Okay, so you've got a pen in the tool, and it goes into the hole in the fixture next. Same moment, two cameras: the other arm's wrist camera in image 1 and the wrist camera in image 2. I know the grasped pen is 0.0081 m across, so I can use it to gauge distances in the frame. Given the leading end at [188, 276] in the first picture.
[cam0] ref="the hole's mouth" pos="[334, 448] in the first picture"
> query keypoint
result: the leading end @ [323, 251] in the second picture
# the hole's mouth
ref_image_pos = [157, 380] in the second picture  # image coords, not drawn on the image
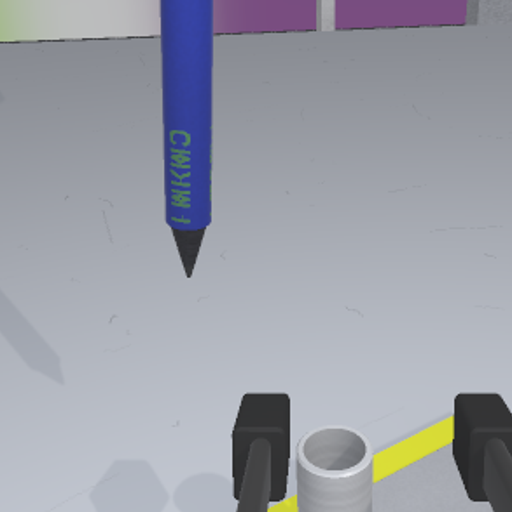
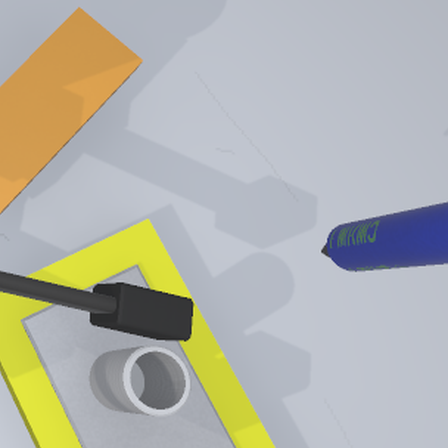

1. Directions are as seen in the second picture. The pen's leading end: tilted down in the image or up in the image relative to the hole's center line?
Up
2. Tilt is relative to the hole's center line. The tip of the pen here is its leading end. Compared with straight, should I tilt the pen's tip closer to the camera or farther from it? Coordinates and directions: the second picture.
Closer to the camera.
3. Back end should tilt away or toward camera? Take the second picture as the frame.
away
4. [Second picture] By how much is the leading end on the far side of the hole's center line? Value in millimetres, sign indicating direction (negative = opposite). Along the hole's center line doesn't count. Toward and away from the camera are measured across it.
30
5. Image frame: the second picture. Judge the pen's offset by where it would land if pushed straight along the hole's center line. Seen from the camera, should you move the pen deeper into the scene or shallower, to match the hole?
Shallower
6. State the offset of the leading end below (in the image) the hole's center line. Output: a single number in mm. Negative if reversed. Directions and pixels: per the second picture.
-17
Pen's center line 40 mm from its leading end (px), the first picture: [187, 63]
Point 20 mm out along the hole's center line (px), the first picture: [334, 353]
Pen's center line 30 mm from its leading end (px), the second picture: [403, 239]
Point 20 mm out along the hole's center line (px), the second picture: [188, 379]
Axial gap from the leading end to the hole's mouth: 23 mm
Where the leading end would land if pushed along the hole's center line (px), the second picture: [273, 266]
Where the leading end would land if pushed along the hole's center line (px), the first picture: [198, 376]
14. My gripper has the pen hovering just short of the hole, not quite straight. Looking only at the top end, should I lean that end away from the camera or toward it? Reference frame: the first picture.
Away from the camera.
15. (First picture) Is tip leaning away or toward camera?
away
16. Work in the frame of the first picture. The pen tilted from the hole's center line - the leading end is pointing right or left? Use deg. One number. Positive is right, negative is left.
-5
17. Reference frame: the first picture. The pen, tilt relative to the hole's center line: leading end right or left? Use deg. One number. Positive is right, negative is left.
-5
